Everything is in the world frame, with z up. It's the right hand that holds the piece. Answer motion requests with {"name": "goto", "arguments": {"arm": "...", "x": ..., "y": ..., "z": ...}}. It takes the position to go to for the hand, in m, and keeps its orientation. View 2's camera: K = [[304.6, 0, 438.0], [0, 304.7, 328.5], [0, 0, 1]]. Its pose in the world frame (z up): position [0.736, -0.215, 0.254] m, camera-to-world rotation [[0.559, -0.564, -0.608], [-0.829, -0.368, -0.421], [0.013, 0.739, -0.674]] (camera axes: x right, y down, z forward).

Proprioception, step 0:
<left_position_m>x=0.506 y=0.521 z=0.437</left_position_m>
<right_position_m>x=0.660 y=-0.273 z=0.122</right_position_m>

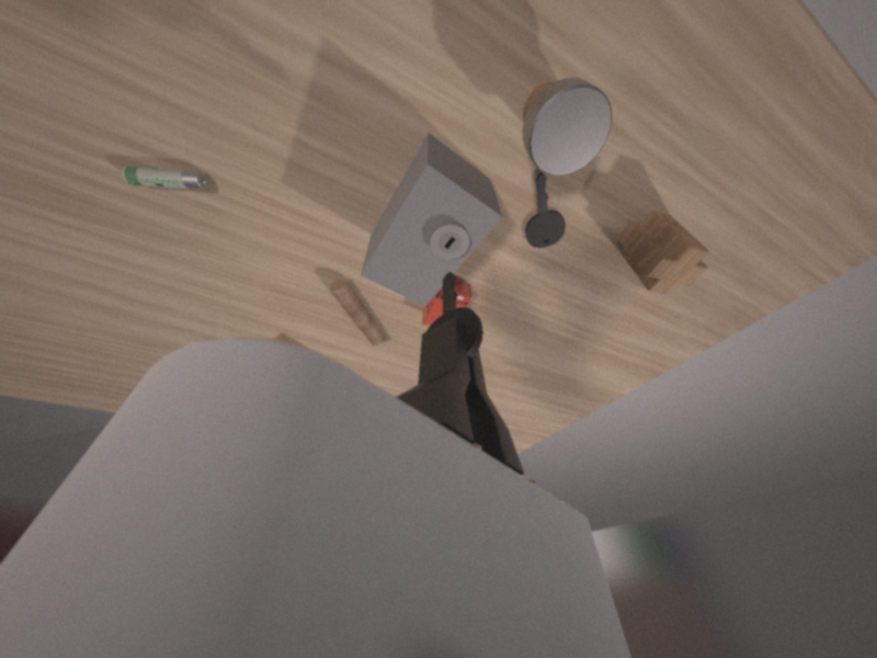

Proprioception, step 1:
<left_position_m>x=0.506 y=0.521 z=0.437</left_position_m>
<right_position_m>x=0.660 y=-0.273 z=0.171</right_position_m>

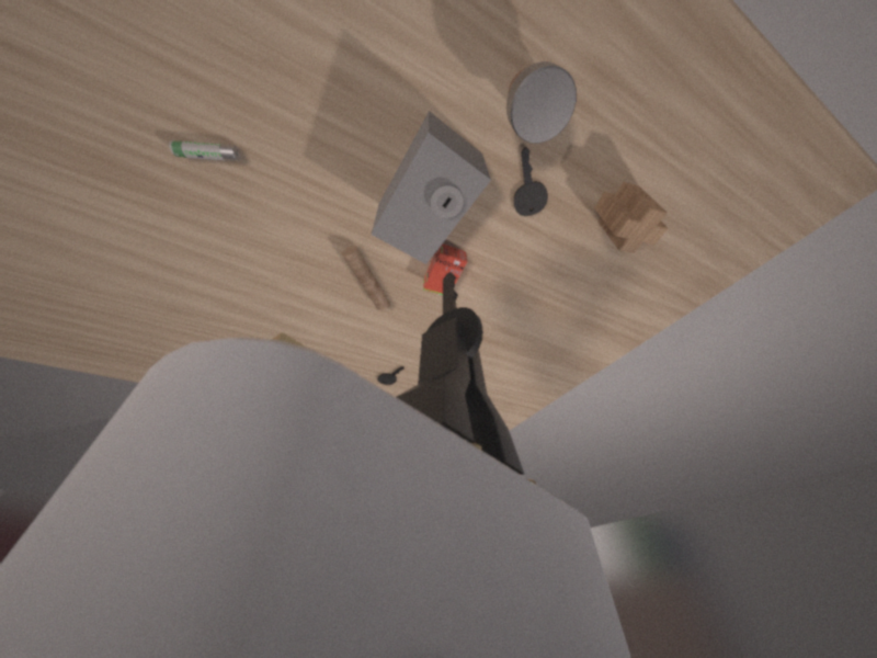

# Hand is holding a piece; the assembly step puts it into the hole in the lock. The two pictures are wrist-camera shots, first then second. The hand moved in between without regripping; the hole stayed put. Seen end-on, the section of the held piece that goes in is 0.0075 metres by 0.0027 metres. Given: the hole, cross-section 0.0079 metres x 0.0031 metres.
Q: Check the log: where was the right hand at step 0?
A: x=0.660 y=-0.273 z=0.122
